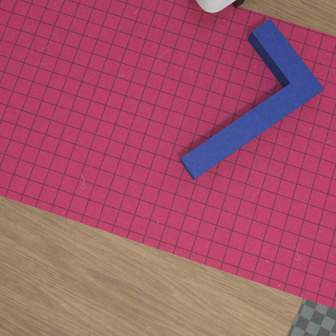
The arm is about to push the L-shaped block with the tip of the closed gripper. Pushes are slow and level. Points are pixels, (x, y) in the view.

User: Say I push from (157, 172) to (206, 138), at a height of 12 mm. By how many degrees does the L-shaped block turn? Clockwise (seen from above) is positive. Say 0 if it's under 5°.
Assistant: 0

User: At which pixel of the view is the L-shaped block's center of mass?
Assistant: (259, 104)

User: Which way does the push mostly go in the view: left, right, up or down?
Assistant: right
